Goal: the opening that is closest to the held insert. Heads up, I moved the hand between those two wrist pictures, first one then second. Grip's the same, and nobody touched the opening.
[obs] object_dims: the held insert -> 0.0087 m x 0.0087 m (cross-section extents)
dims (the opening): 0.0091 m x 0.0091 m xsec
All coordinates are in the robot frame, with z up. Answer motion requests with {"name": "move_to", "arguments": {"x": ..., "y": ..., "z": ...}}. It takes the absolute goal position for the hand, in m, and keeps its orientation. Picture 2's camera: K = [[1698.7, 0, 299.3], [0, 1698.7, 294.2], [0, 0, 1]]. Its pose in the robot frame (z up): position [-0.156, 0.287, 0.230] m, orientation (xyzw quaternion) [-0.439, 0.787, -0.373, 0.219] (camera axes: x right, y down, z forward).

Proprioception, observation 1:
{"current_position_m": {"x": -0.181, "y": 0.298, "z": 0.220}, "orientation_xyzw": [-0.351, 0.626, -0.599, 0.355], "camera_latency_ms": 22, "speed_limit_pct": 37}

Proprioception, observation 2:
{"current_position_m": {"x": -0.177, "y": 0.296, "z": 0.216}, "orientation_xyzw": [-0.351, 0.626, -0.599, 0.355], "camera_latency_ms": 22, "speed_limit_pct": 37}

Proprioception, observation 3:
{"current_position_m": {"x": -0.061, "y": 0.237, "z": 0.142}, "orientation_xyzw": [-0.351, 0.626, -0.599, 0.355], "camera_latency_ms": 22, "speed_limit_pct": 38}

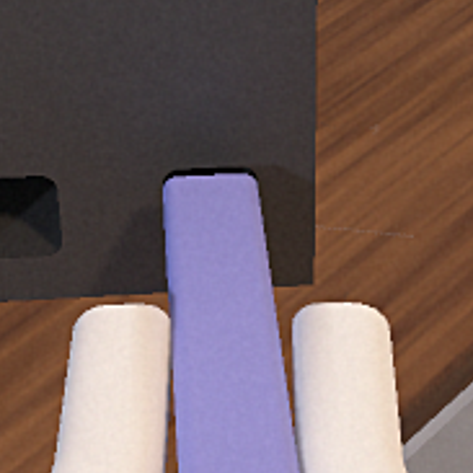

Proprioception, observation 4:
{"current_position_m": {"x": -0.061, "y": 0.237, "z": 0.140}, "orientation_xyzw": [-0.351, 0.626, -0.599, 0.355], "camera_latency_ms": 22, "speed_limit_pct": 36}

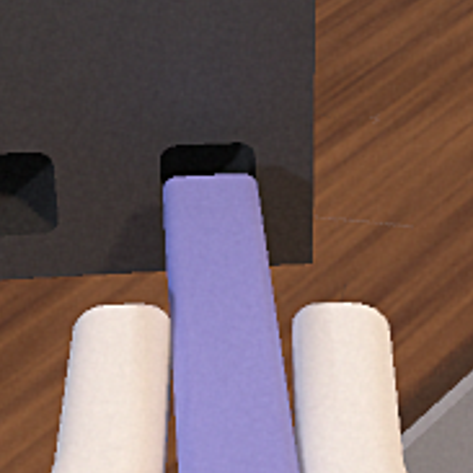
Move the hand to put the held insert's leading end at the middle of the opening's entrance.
{"name": "move_to", "arguments": {"x": -0.056, "y": 0.235, "z": 0.140}}
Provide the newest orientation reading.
[-0.351, 0.626, -0.599, 0.355]
